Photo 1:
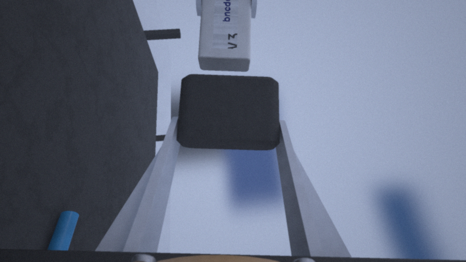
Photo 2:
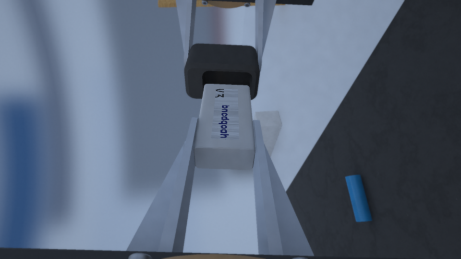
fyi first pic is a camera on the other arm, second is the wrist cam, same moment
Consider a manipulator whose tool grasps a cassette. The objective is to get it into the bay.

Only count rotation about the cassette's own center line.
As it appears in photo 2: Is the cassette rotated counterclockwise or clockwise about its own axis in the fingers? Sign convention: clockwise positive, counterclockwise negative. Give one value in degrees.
0
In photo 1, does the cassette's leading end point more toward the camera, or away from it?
Toward
